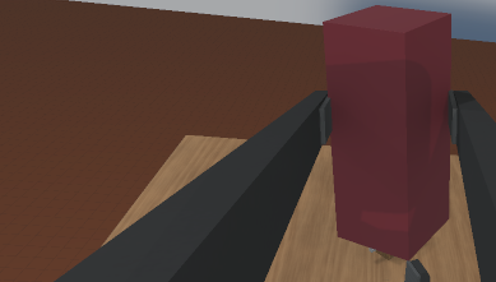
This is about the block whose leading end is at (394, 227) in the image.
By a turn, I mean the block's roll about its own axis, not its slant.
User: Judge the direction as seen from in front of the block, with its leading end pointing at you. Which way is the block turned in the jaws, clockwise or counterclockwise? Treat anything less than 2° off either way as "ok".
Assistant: Counterclockwise
